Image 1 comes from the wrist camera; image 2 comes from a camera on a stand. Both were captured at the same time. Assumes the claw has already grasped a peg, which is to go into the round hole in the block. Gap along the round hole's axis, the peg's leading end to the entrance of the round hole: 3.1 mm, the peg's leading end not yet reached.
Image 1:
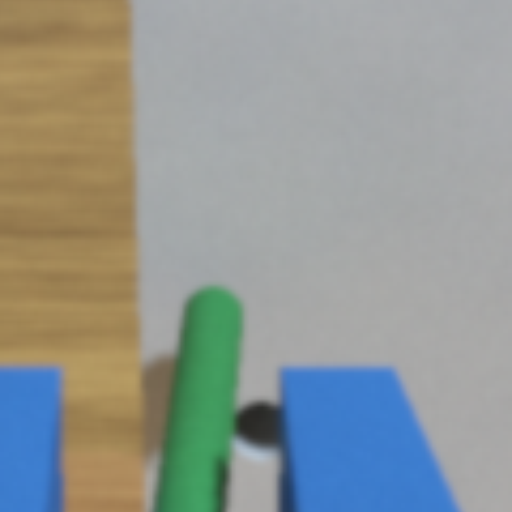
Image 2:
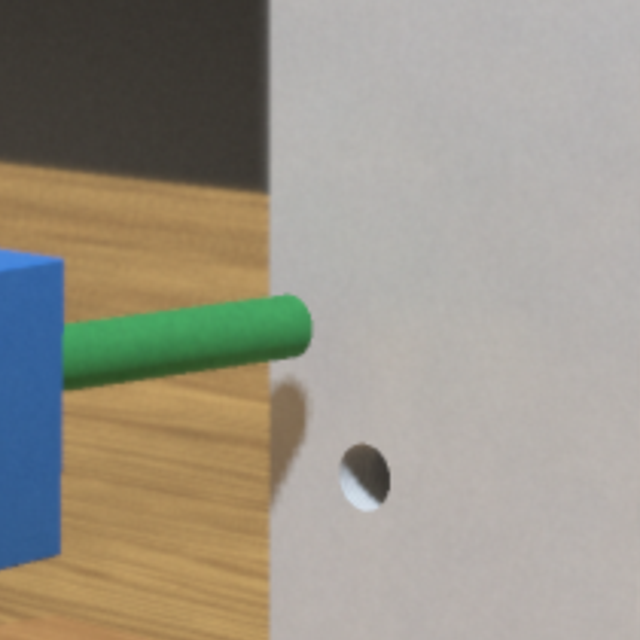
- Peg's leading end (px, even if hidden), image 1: [213, 312]
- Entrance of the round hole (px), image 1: [261, 430]
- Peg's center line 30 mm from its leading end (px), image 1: [190, 501]
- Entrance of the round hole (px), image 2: [364, 477]
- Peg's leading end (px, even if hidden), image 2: [295, 325]
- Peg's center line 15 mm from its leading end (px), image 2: [123, 349]
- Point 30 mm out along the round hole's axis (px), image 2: [33, 546]
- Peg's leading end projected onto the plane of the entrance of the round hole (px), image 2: [327, 320]
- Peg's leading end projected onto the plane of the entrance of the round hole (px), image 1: [213, 296]

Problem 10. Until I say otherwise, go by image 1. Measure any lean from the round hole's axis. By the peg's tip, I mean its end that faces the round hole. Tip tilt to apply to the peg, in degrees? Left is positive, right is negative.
+3°

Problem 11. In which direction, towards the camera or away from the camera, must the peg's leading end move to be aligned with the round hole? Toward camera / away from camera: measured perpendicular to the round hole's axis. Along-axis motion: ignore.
Away

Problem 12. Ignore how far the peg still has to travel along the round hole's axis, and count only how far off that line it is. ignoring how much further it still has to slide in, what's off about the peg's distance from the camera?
it's too close

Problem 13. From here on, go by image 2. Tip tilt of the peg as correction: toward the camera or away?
As correction, the tip should be tilted 3° away from the camera.

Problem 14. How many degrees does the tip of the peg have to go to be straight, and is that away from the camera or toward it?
3°, away from the camera

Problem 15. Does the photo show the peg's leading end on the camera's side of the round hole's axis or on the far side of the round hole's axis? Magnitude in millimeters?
Far side, 0.7 mm

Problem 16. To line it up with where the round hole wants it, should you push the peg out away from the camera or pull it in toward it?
Pull in
